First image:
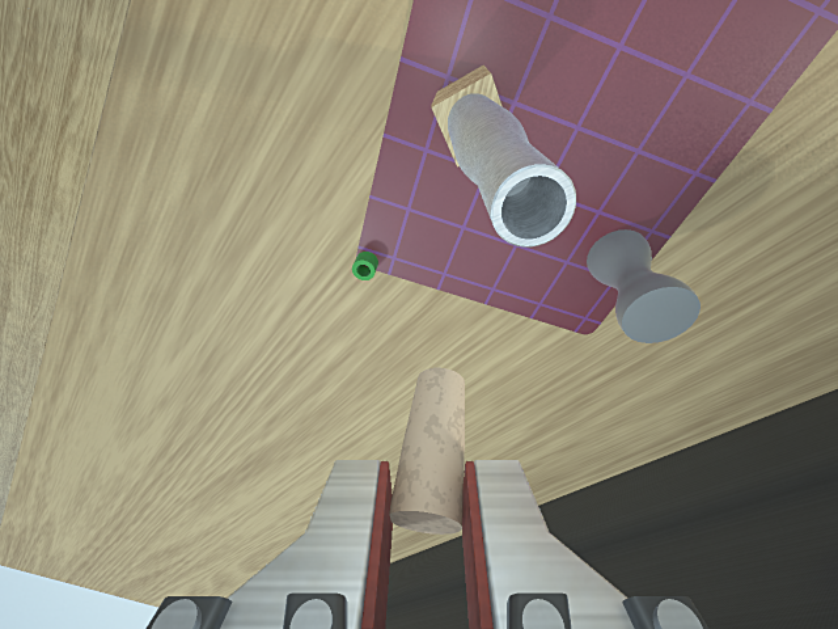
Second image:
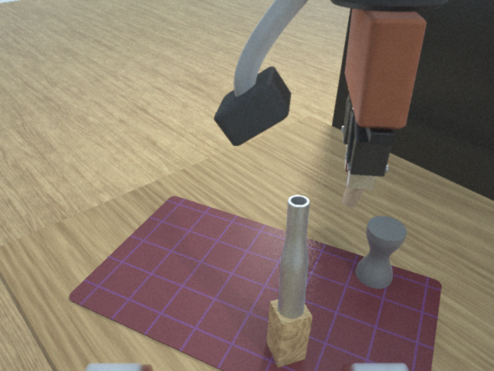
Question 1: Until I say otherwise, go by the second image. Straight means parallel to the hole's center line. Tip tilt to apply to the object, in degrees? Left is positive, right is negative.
-11°
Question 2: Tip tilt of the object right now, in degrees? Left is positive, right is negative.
+11°
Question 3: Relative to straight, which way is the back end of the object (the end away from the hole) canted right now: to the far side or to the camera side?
Camera side
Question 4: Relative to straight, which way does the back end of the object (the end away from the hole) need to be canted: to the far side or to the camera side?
Far side
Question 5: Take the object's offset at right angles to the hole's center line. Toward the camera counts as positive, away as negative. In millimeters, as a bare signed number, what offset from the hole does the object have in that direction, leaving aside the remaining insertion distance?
15.1
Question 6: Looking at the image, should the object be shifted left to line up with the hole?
Yes
